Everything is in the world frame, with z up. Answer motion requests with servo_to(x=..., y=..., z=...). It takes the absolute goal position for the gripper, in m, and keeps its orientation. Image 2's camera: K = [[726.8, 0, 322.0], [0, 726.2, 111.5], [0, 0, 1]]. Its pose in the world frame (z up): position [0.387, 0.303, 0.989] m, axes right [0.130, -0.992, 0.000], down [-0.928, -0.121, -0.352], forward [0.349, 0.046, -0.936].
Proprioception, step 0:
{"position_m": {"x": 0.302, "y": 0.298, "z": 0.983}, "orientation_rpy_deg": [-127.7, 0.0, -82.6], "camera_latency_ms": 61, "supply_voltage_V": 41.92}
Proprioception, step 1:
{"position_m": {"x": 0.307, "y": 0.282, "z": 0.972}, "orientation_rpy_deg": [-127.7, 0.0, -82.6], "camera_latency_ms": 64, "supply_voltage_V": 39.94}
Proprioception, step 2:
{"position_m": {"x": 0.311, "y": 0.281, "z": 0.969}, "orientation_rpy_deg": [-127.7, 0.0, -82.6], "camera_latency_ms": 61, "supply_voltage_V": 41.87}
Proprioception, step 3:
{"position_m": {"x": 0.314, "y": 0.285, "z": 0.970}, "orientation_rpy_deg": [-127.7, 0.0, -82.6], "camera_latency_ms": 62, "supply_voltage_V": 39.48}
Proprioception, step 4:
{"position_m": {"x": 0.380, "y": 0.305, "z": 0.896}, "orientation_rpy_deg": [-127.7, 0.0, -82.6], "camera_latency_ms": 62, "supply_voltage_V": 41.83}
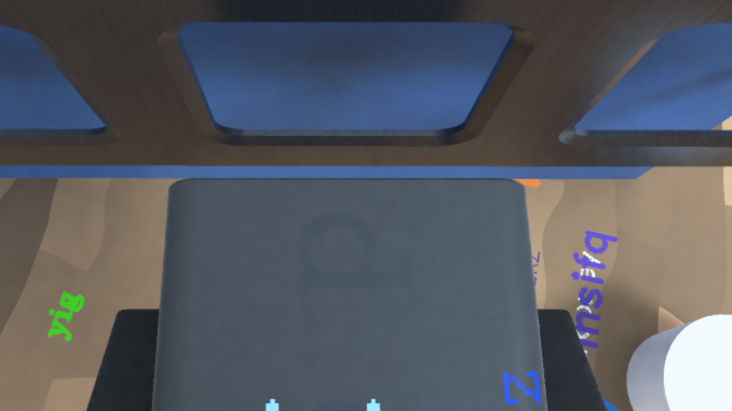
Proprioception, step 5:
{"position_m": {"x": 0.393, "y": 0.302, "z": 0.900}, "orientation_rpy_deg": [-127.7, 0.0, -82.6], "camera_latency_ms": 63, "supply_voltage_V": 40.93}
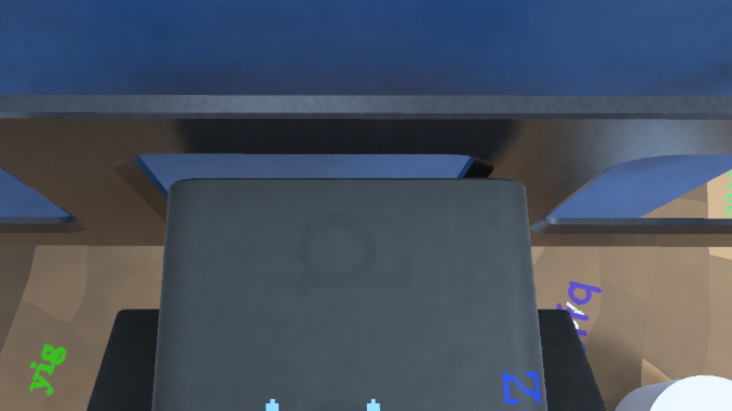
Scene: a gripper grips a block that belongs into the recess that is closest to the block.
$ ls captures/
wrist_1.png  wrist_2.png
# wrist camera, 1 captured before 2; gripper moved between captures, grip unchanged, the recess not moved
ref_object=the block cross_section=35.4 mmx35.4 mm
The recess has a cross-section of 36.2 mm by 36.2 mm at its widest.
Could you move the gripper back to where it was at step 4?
servo_to(x=0.380, y=0.305, z=0.896)

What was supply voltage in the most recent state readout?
40.93 V
